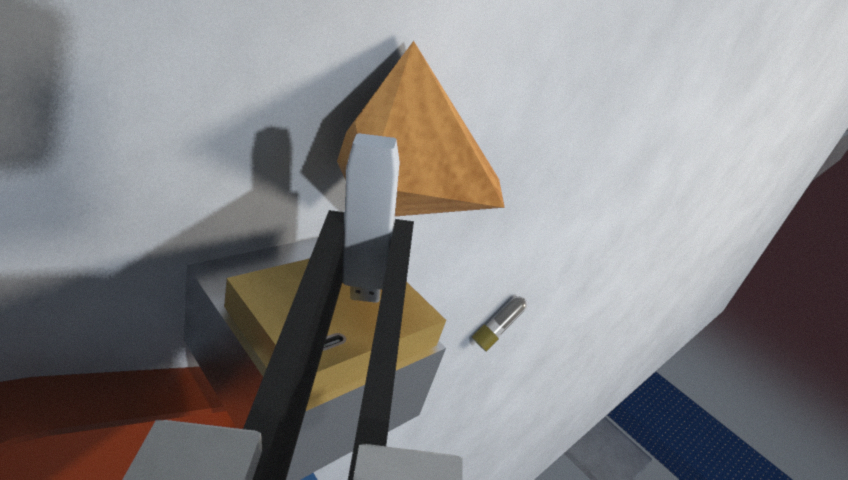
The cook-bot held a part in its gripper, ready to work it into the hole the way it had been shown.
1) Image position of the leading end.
(364, 299)
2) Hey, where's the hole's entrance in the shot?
(329, 341)
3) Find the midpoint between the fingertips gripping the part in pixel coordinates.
(369, 245)
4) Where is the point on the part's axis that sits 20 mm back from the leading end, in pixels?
(368, 238)
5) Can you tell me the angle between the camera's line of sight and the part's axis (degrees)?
51
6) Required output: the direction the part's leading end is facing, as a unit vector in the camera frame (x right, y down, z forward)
[-0.11, 0.84, 0.53]
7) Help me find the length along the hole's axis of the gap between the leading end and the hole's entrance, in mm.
10.9
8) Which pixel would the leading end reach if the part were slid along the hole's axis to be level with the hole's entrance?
(356, 327)
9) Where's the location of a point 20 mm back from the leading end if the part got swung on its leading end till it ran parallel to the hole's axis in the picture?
(380, 240)
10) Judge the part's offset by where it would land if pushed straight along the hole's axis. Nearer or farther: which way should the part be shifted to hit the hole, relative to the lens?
Nearer
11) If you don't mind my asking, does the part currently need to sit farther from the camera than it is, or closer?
closer
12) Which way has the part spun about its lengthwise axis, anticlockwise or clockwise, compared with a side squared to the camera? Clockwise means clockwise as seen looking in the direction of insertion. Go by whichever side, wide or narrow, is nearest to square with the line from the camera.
Clockwise
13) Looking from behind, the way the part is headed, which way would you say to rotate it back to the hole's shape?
Counterclockwise.
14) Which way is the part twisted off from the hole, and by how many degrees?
Clockwise, 44°
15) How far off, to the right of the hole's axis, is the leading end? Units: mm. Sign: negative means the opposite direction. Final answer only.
6.4
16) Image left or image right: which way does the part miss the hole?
Image right
